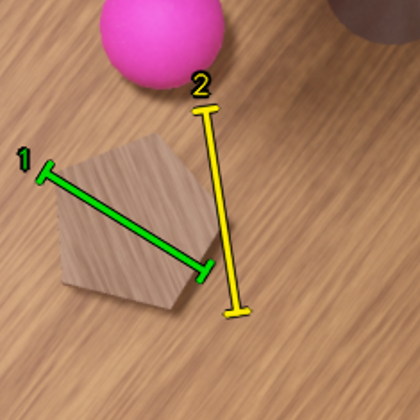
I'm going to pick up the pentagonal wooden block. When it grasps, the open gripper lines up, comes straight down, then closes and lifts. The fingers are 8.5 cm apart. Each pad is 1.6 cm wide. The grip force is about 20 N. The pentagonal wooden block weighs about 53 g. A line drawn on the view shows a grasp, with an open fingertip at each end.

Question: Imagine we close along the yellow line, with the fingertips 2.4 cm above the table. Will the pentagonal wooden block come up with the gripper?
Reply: No
